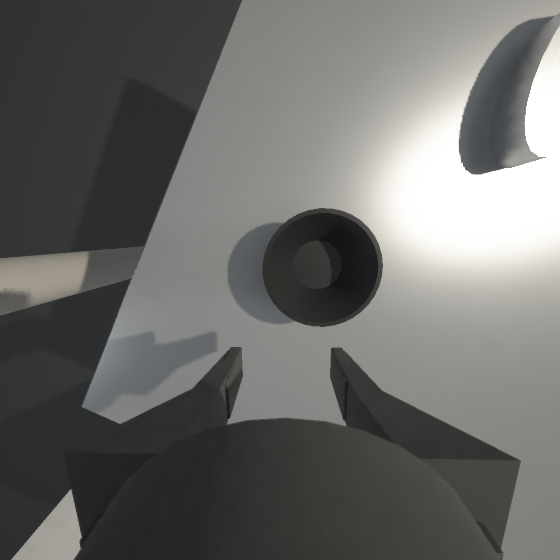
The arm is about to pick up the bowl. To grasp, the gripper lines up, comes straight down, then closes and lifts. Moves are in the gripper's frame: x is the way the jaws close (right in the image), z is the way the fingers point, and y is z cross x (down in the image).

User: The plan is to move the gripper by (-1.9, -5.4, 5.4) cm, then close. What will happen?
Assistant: The fingers miss it, and close on air.

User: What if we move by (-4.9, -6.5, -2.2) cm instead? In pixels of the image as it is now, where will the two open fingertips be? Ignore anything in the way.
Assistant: (114, 250) and (229, 250)

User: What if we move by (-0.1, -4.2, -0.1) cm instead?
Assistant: (236, 290) and (330, 290)

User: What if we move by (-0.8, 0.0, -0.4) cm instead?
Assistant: (226, 365) and (316, 366)

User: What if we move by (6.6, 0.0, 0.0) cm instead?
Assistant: (357, 363) and (448, 363)

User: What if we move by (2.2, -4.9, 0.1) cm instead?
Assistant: (279, 277) and (374, 277)

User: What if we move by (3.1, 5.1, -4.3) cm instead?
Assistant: (299, 525) and (417, 528)

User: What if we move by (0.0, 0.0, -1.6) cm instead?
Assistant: (236, 378) and (336, 379)

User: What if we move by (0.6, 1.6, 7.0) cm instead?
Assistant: (264, 336) and (321, 336)
